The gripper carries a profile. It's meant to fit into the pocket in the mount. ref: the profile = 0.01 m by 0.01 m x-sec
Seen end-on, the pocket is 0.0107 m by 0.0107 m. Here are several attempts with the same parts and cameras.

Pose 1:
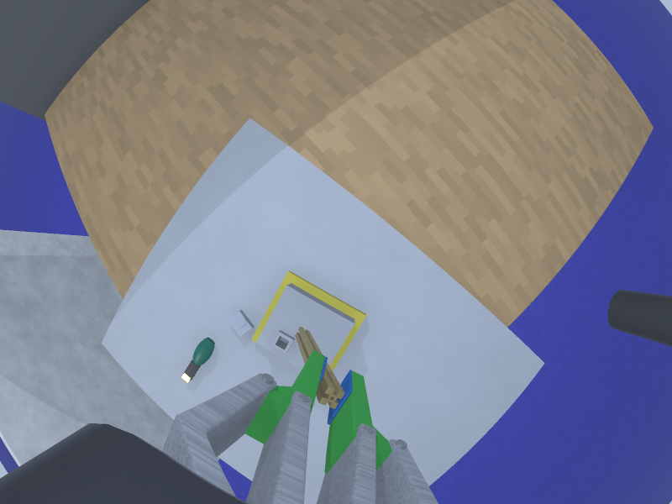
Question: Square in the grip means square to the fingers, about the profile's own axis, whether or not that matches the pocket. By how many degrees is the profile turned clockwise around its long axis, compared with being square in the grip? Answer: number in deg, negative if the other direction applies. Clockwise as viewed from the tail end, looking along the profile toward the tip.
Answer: -0.9
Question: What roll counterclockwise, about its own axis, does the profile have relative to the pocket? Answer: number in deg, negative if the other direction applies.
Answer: 0.0
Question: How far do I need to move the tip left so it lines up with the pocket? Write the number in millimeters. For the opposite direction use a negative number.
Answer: 22.0
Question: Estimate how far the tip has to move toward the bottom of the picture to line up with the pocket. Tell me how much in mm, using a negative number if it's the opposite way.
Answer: 14.1
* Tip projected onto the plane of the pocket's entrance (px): (304, 330)
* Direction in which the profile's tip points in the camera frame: [-0.21, 0.02, 0.98]

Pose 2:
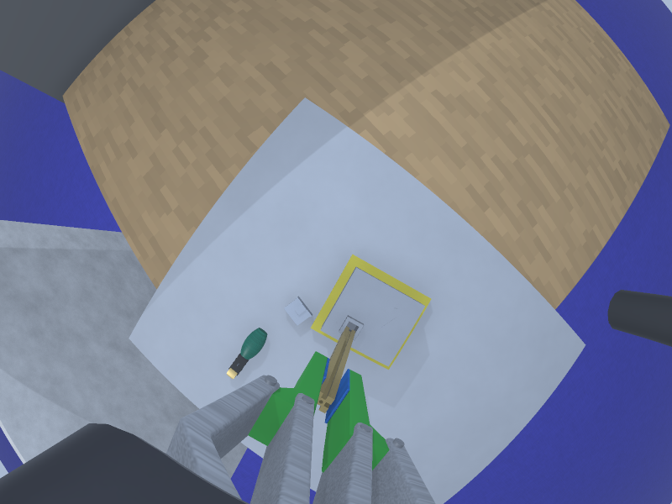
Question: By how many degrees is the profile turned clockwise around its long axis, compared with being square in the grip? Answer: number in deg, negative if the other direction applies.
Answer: -0.1
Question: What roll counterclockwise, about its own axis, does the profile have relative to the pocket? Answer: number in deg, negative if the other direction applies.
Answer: 0.0
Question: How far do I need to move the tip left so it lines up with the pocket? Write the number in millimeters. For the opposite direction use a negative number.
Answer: -2.7
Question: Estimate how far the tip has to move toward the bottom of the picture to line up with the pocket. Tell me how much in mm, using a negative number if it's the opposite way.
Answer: -3.9
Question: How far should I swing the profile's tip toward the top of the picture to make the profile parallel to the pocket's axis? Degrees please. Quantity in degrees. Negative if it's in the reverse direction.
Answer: -0.3
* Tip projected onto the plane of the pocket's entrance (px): (348, 332)
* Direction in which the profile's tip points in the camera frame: [0.14, 0.00, 0.99]

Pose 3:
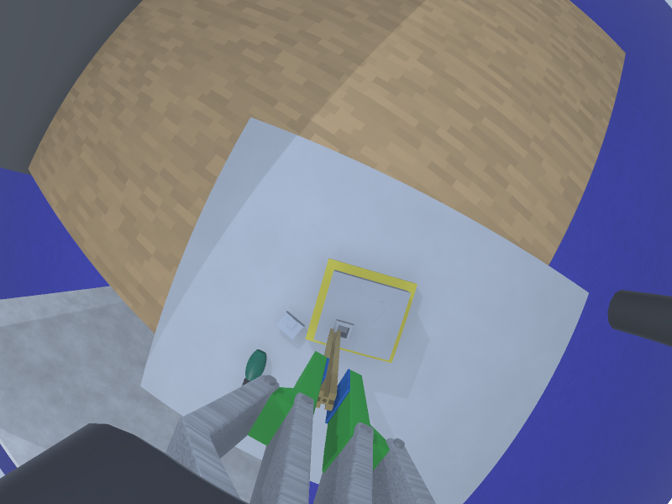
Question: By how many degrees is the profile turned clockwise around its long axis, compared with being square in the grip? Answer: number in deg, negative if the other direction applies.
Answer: -15.3
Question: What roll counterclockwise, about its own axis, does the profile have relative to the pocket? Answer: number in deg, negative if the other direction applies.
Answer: 2.1
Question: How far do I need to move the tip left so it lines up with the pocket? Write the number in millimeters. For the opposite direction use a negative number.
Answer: -7.6
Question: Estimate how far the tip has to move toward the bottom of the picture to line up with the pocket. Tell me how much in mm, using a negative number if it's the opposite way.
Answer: -2.7
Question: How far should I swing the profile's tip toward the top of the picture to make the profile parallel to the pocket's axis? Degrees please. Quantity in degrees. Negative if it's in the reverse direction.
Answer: 0.8
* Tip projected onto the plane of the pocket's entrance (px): (334, 334)
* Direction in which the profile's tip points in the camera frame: [0.03, 0.02, 1.00]

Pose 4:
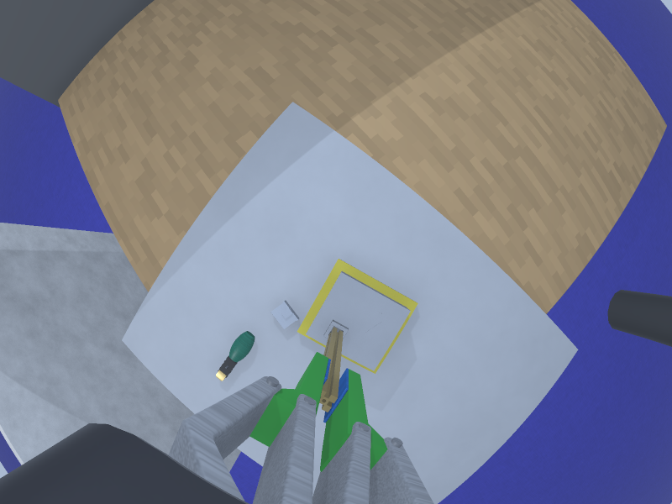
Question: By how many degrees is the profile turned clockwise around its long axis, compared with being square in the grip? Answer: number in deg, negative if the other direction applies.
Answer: 0.0
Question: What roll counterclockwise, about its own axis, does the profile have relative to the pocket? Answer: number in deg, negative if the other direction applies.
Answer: 0.0
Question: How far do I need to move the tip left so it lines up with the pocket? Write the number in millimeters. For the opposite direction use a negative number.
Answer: 0.0
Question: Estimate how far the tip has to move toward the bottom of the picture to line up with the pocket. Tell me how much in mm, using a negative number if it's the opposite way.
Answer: -0.4
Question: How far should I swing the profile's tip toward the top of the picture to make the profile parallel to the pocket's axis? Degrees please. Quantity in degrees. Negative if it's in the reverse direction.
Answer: 0.3
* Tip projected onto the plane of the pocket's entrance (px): (335, 333)
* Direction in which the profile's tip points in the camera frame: [0.04, 0.02, 1.00]

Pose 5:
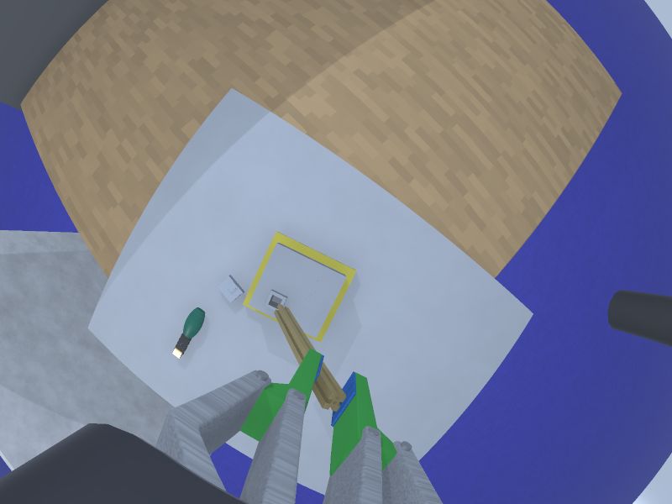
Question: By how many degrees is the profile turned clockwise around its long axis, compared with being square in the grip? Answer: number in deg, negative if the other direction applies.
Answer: -0.5
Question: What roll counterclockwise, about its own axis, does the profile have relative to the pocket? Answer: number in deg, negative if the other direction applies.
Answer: -3.3
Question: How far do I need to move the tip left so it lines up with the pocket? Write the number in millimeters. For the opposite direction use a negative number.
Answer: 8.8
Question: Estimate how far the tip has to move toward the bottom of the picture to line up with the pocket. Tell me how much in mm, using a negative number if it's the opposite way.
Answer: -3.4
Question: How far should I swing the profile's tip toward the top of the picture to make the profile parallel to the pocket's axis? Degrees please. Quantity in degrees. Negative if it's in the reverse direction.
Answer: -8.3
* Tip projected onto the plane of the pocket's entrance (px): (284, 305)
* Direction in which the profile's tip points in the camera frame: [-0.35, -0.17, 0.92]

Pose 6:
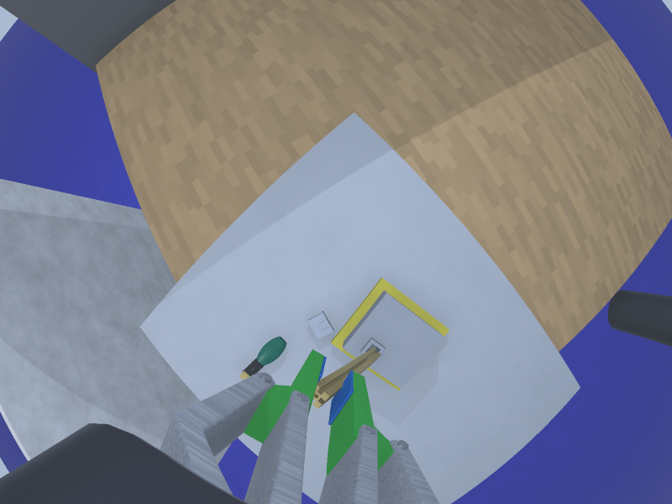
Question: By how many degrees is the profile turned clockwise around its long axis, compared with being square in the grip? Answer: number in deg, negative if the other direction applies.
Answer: 9.2
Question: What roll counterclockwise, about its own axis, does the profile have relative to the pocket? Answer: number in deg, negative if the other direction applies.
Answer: -1.3
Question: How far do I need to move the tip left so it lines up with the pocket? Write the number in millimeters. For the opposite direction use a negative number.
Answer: -0.1
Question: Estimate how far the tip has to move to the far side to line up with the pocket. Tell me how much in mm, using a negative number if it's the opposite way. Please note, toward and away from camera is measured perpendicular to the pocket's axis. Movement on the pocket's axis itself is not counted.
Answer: 0.2
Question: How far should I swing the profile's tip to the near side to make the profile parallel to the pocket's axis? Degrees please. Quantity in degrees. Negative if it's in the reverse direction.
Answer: 13.1
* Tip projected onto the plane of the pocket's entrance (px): (373, 350)
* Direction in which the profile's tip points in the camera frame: [0.32, 0.16, 0.93]
